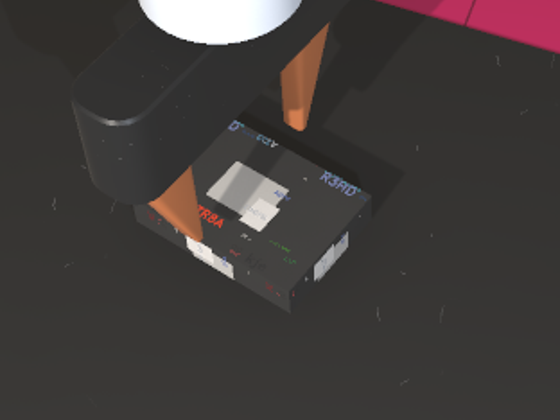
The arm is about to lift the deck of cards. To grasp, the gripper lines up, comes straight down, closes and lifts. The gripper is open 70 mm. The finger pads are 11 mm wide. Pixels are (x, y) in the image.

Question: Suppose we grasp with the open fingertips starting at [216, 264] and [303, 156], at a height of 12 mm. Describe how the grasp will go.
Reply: It's held firmly, and lifts cleanly.
